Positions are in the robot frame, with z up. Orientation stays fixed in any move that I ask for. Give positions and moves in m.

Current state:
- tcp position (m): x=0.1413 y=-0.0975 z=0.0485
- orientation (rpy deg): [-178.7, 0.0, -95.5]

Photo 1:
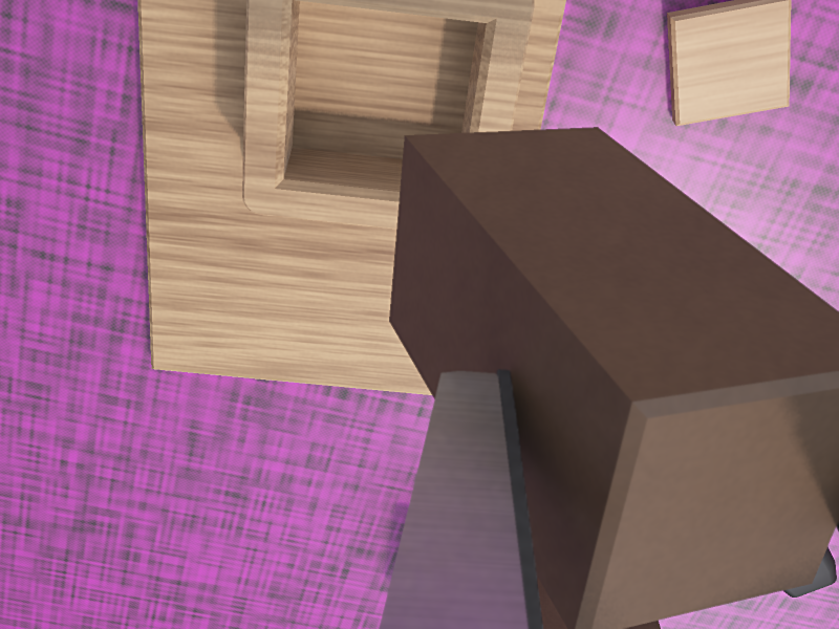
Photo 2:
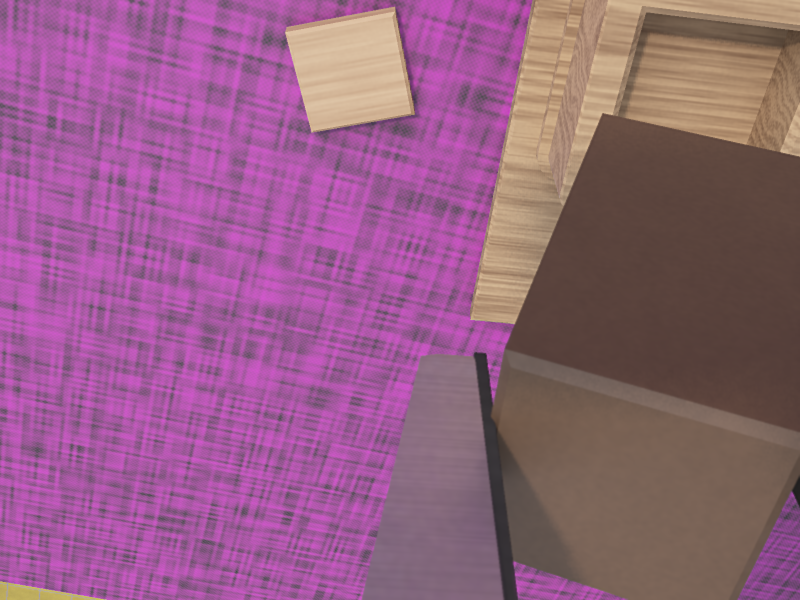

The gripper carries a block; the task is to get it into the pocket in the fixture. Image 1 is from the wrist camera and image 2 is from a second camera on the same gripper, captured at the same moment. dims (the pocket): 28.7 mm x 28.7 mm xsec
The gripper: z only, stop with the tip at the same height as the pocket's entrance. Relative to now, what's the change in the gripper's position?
x=0.0000 y=0.0000 z=-0.0361
